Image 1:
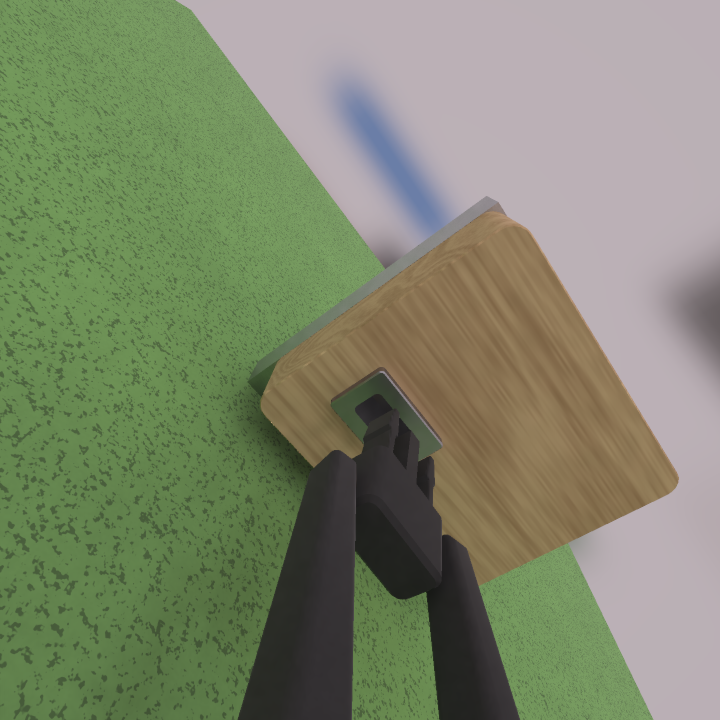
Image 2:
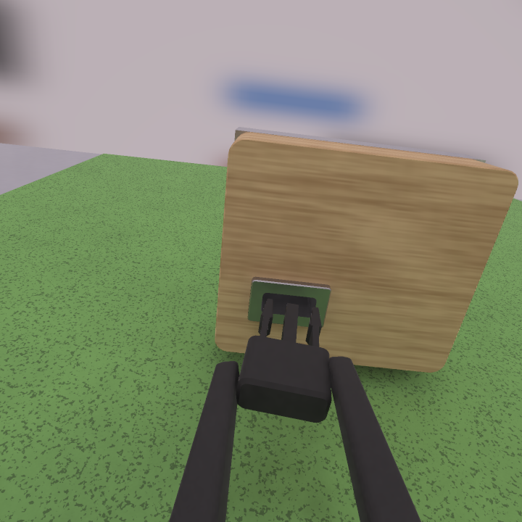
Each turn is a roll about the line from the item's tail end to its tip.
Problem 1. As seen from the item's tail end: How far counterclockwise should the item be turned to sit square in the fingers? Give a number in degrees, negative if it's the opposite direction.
11.4

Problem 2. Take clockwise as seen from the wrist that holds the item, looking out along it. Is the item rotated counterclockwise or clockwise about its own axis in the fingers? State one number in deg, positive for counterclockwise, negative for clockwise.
-11.4

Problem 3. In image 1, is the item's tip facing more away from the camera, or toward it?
Away
